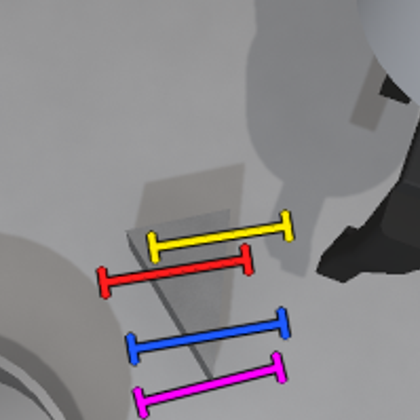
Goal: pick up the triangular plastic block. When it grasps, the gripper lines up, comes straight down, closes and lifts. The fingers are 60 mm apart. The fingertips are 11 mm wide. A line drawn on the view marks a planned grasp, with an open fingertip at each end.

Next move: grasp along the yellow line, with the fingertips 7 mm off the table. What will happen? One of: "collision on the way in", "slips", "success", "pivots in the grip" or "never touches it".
collision on the way in
